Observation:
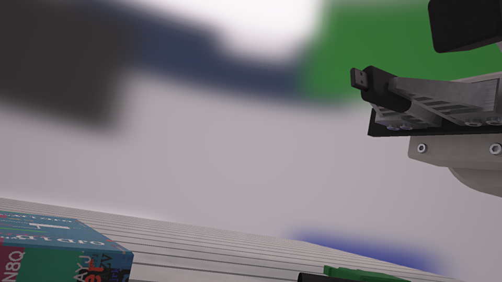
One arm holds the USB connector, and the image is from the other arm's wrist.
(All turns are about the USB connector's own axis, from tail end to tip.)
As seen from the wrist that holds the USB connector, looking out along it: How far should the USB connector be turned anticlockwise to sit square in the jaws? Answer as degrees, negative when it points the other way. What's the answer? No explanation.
19

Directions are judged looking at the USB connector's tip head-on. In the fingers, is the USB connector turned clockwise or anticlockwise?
anticlockwise

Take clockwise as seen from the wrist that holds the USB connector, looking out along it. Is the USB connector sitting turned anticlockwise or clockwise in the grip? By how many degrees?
clockwise, 19 degrees

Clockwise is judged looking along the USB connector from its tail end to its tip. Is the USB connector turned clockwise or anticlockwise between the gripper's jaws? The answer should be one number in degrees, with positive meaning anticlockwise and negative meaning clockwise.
-19
